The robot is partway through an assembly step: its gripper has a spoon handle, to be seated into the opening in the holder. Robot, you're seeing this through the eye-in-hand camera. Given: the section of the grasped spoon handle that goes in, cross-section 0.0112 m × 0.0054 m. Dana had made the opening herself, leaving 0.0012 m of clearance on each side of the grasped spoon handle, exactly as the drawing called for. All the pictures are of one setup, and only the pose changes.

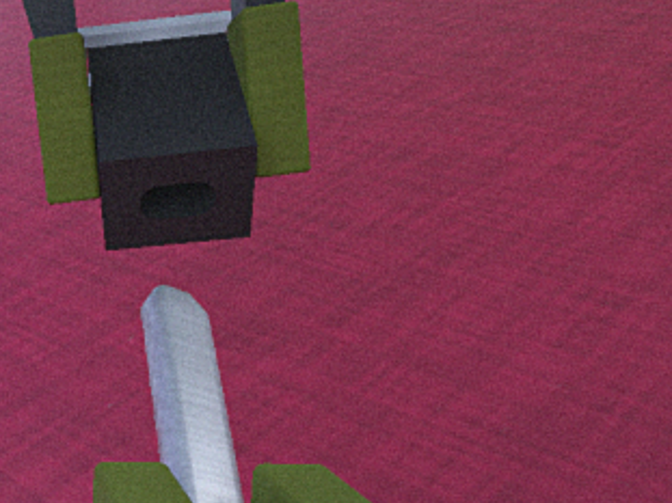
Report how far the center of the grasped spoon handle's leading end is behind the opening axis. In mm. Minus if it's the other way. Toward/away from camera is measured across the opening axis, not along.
-4
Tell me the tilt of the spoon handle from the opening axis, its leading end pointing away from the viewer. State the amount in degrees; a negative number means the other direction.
0

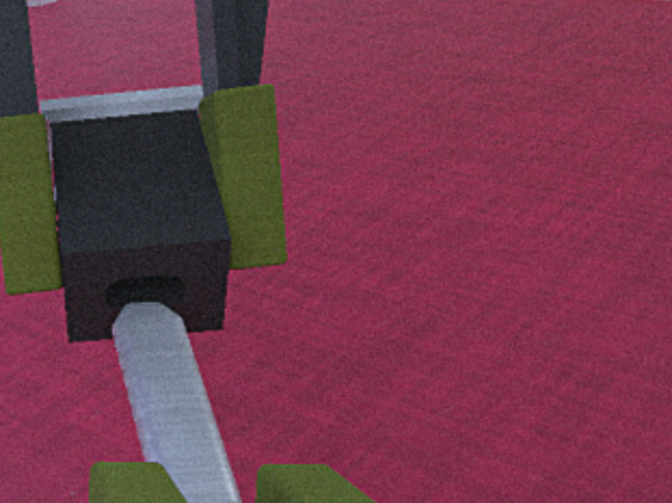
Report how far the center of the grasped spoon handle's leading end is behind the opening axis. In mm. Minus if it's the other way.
-2
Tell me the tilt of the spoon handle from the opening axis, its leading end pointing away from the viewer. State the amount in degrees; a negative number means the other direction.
2

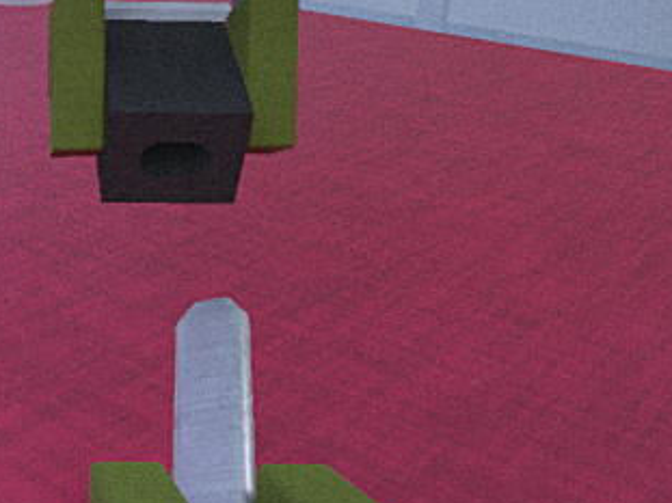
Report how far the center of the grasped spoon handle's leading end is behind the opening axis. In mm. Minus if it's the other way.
-3

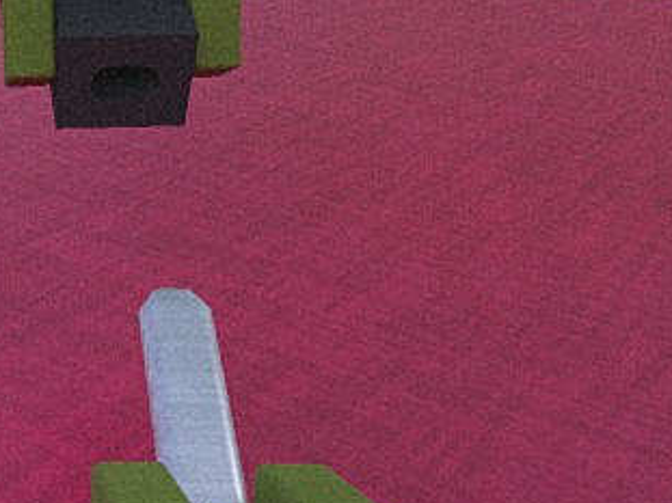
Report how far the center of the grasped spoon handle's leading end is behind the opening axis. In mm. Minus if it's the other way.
0

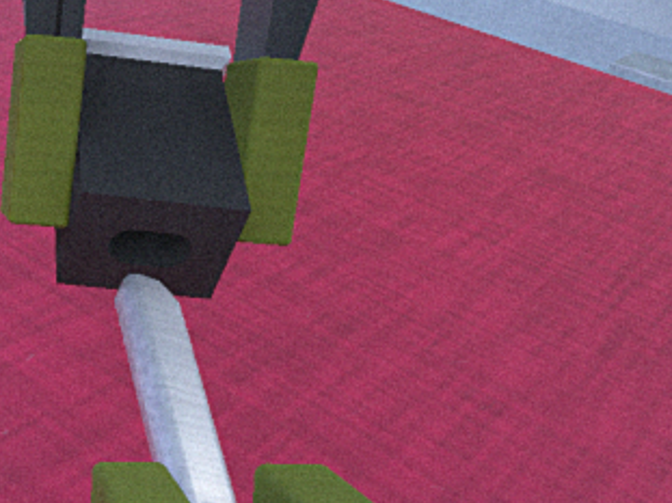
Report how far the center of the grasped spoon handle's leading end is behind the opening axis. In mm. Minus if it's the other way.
-2
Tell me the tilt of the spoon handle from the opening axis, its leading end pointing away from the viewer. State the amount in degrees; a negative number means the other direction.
-2

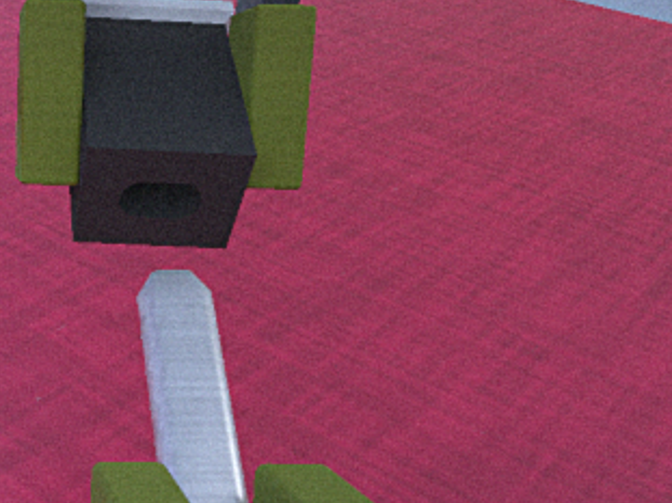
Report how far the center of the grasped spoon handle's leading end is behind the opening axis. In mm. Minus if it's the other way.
0
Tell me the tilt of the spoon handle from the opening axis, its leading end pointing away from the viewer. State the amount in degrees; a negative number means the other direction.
-3

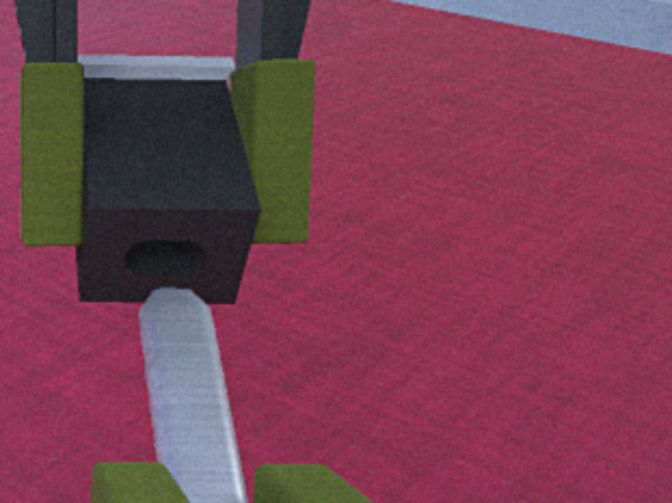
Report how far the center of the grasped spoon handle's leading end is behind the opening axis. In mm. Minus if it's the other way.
0
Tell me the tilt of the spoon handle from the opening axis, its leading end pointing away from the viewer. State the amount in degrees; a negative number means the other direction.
0

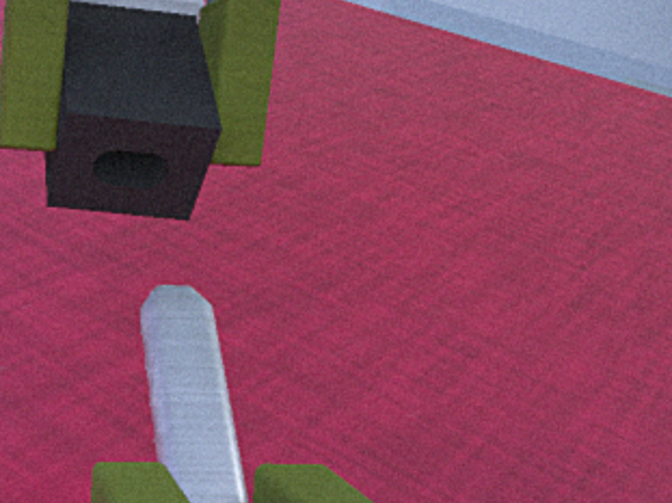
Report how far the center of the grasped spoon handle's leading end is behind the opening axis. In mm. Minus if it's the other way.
1
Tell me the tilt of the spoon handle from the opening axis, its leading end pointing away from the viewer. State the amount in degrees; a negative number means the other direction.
0
